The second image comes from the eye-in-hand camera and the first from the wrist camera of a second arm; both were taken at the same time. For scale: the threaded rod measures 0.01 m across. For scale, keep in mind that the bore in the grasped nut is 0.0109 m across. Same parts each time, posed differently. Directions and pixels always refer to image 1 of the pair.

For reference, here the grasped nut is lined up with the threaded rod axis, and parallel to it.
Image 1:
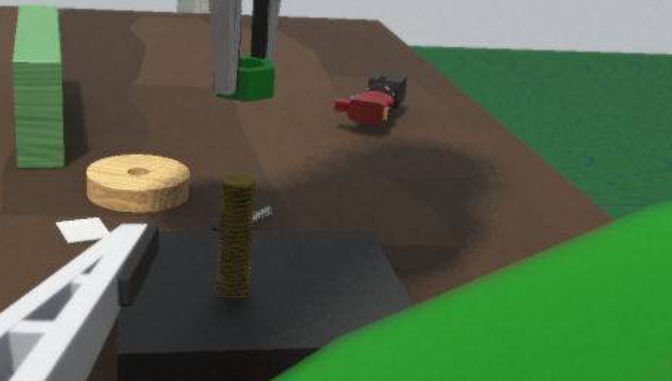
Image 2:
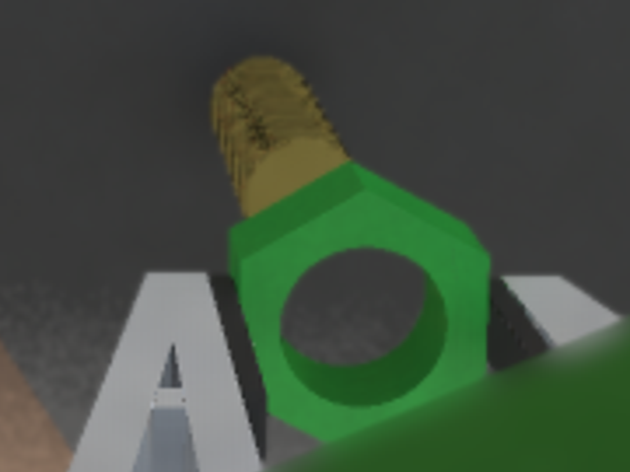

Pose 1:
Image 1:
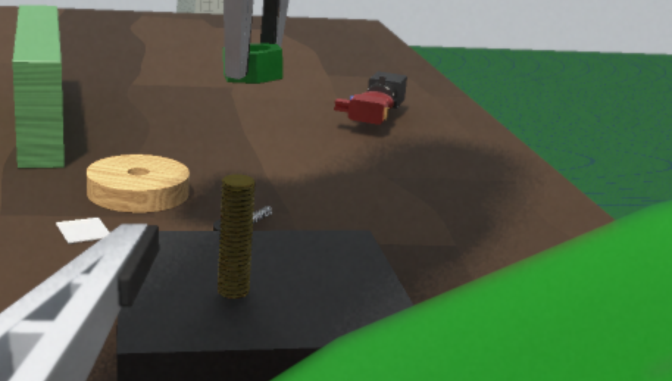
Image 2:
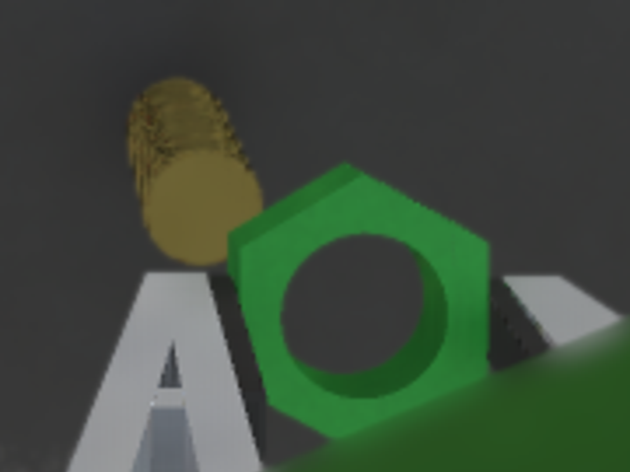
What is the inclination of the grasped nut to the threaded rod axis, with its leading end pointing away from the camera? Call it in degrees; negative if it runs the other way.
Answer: -3
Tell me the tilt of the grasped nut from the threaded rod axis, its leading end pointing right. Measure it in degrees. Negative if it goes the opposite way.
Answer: 5
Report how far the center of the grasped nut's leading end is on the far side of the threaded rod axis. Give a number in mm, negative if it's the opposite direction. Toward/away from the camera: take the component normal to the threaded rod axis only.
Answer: 7
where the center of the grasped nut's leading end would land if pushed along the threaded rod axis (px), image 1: (248, 171)
